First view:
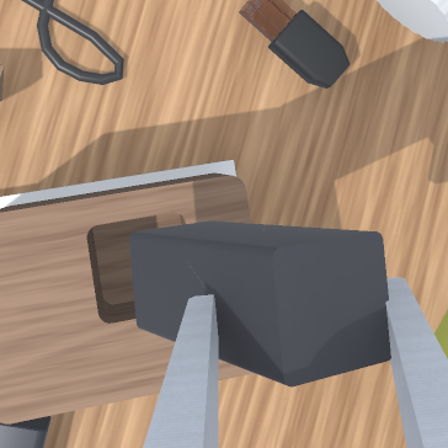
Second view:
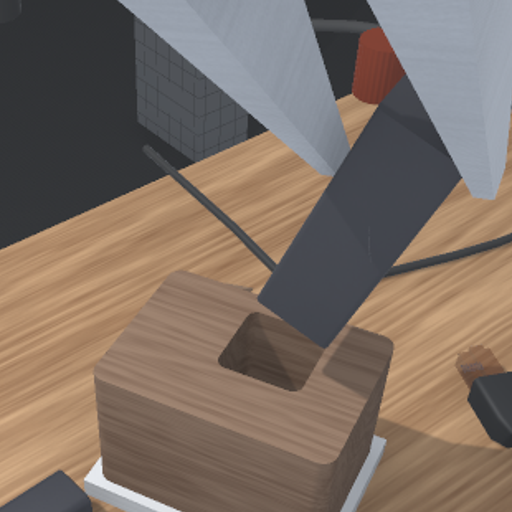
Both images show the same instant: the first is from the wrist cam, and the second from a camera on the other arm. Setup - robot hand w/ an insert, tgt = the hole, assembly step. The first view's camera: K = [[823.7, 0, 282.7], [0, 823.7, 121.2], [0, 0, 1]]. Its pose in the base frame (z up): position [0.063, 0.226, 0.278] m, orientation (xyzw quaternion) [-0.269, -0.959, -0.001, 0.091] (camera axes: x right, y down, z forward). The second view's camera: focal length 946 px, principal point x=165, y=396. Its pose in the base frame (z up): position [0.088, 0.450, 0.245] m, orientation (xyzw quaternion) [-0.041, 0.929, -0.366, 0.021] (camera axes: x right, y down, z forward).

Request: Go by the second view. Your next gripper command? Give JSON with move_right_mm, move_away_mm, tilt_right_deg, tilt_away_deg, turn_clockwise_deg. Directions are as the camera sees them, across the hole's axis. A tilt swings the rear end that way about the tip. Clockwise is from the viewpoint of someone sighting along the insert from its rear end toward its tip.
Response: {"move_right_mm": -7.9, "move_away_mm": 2.7, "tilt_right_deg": -19, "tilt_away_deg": 8, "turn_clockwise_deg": -4}
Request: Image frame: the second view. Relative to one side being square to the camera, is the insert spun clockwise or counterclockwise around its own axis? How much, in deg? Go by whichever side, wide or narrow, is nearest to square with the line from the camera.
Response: 1° clockwise
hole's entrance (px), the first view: x=142, y=267
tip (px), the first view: x=177, y=273
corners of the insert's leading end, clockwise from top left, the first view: x=128, y=232, x=216, y=220, x=224, y=312, x=137, y=330
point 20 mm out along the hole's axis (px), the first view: x=142, y=277
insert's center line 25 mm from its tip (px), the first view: x=224, y=283
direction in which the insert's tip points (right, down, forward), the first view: [-0.51, 0.07, 0.86]
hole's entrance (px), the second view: x=274, y=350
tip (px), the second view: x=308, y=300
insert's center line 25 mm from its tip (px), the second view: x=351, y=240
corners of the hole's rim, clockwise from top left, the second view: x=251, y=309, x=332, y=337, x=298, y=394, x=214, y=364
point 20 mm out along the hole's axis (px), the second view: x=279, y=298
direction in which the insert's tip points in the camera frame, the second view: [-0.29, 0.51, 0.81]
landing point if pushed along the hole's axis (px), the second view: x=300, y=359
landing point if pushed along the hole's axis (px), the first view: x=173, y=262
